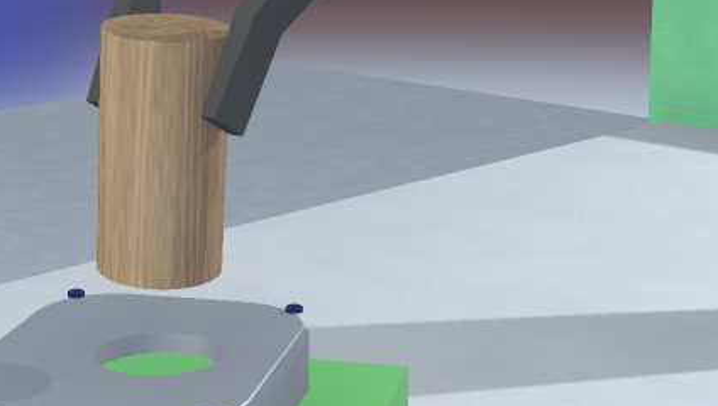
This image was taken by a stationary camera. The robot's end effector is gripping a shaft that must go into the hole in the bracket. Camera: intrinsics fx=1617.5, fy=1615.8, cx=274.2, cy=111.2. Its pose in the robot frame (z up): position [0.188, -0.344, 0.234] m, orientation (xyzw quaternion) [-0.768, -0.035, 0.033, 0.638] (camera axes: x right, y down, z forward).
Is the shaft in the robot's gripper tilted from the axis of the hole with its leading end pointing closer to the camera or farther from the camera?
farther
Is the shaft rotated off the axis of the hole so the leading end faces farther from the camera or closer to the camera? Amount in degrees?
5° farther
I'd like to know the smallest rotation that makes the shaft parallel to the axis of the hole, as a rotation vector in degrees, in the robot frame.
[-5, -4, 0]
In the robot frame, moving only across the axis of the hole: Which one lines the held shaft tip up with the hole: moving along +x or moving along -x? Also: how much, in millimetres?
0.9 mm -x
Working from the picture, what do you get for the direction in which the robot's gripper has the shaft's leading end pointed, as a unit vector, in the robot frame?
[-0.06, 0.08, -1.00]
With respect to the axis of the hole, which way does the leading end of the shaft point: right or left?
left
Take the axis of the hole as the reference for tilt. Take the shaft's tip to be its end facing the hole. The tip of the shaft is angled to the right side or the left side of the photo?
It is angled to the left side.
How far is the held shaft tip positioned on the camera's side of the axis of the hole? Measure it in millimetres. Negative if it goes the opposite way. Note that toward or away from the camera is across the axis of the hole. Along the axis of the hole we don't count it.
2.1
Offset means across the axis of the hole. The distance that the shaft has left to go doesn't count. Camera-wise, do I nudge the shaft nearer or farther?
farther
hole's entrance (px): (159, 353)
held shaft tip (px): (159, 266)
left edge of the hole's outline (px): (93, 355)
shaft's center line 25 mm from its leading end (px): (162, 165)
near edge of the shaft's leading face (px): (159, 289)
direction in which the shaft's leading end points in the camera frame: [-0.05, 0.96, 0.27]
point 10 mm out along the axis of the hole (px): (158, 313)
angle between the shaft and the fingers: 32°
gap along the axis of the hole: 22.1 mm
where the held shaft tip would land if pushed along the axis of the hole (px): (161, 356)
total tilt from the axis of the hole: 6°
